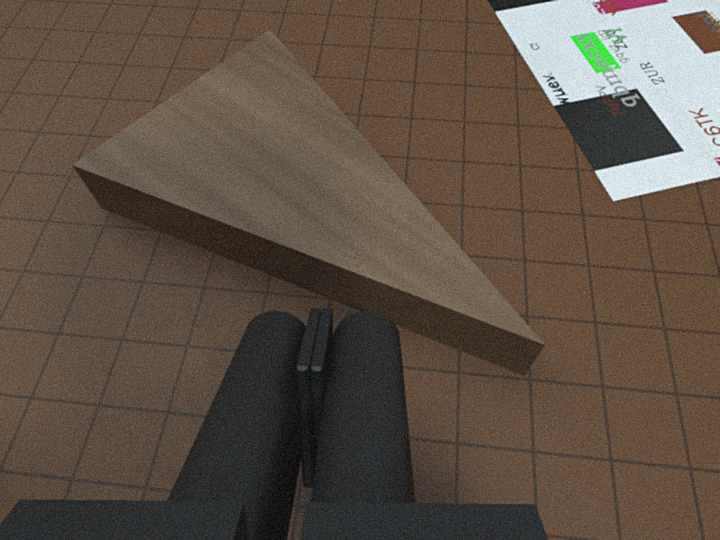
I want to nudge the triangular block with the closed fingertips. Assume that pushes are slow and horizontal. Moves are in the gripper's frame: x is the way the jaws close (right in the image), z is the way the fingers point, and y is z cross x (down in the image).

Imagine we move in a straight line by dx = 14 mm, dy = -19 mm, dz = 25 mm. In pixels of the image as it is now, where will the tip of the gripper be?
[389, 231]

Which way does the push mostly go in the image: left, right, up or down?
up

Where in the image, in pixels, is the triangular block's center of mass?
[282, 182]

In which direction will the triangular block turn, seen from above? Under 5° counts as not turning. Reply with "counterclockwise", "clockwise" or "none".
counterclockwise

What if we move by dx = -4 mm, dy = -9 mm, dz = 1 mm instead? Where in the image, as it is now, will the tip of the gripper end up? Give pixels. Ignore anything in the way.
[301, 319]

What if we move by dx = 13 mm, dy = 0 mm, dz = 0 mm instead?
[390, 361]
